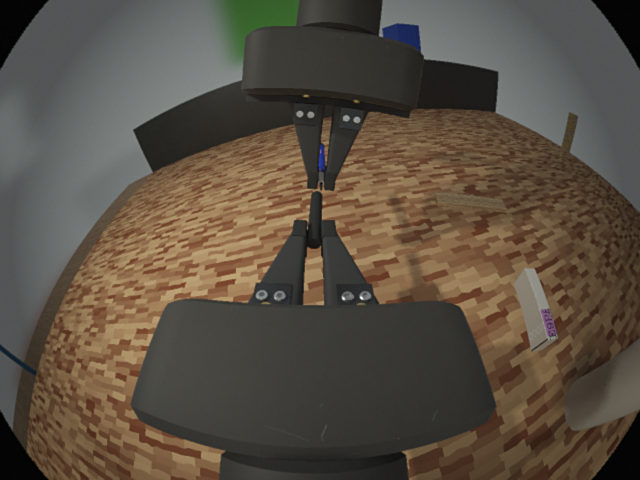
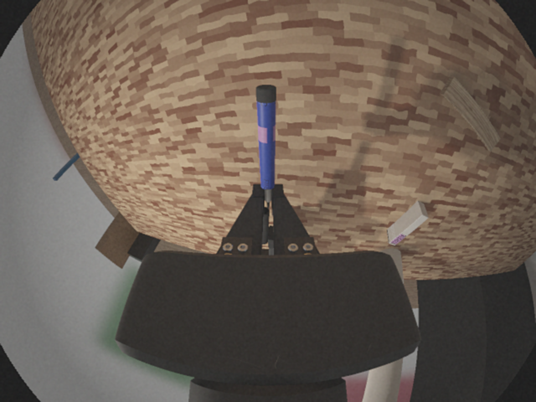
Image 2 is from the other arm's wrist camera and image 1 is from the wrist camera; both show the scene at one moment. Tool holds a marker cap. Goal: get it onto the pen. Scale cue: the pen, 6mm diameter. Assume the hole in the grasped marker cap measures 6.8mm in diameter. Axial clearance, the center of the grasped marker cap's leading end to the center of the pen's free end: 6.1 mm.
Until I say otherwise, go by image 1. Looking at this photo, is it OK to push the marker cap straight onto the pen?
Not yet. Move the marker cap 4 mm to the right and 2 mm toward the viewer. Then push it straight on.
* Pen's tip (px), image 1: [321, 189]
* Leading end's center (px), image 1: [316, 195]
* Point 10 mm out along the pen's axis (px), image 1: [321, 196]
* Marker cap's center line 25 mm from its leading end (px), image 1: [315, 214]
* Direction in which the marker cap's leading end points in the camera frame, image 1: [0.02, -0.70, 0.72]
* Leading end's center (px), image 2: [264, 210]
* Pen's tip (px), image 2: [268, 207]
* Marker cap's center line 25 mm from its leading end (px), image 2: [264, 226]
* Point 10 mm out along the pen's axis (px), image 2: [268, 214]
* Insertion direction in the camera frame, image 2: [-0.01, -0.65, -0.76]
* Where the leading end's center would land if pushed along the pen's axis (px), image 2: [264, 206]
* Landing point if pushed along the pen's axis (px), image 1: [316, 191]
